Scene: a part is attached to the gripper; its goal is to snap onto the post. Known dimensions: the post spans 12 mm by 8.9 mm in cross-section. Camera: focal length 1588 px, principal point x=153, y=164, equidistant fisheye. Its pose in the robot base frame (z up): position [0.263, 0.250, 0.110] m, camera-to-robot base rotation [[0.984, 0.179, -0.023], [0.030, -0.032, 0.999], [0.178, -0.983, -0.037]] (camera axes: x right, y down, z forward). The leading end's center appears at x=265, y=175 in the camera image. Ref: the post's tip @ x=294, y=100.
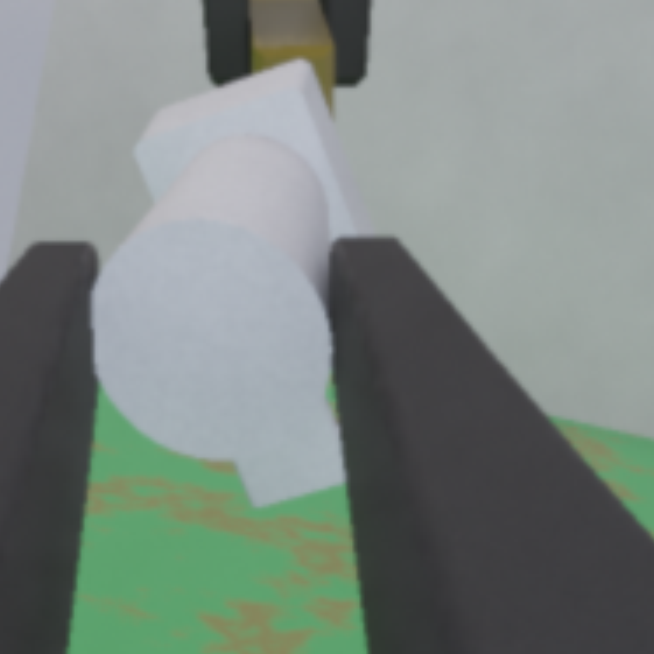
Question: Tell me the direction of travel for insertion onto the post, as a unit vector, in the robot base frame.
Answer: [-0.04, 0.97, 0.26]
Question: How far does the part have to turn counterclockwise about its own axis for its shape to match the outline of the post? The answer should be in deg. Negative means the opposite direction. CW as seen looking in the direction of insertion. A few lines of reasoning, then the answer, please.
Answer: Across its leading end, its midline runs from x=188, y=201 to x=343, y=148
Matched to the post, that would run from x=182, y=173 to x=348, y=177
So it's rolled about 21° counterclockwise
=> -21
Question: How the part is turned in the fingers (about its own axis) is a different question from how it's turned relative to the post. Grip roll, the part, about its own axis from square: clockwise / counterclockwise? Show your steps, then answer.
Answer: Across its leading end, its midline runs from x=188, y=201 to x=343, y=148
Square in the fingers, that would run from x=182, y=173 to x=348, y=177
So it's rolled about 21° counterclockwise
=> counterclockwise
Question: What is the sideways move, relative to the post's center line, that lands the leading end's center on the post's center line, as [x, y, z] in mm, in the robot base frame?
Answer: [3.9, -0.3, 1.6]
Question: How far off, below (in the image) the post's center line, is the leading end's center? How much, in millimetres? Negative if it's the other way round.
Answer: 1.0
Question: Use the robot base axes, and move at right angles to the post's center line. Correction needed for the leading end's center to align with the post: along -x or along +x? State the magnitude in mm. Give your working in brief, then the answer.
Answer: Move right ≈ 4.1 mm, along [0.99, 0.00, 0.17]
Move down in the image ≈ -1.0 mm, along [0.16, 0.26, -0.95]
x: 4.1 × 0.99 + -1.0 × 0.16 = 3.9 mm
=> +x, 3.9 mm
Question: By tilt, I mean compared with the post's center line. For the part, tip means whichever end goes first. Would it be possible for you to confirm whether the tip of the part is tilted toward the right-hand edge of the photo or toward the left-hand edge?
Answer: It is tilted toward the right-hand edge.
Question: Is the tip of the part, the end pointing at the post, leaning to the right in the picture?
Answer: Yes
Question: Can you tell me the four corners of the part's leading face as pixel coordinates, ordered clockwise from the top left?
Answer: x=151, y=112, x=307, y=55, x=378, y=238, x=224, y=289
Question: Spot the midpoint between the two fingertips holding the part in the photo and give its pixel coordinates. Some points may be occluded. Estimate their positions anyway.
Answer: x=214, y=296
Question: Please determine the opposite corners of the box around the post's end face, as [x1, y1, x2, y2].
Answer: [264, 56, 325, 143]
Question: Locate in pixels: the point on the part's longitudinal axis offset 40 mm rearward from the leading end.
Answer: x=210, y=336
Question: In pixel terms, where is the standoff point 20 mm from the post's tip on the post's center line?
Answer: x=305, y=151
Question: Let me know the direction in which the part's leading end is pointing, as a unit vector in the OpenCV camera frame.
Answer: [0.16, -0.29, 0.94]
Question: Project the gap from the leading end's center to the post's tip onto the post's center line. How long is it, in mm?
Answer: Can't tell exactly from nearly end-on: roughly 21 to 40 mm. A side view would help.
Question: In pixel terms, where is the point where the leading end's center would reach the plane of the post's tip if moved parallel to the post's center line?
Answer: x=257, y=108
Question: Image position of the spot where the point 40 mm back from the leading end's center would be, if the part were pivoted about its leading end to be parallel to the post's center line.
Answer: x=282, y=338
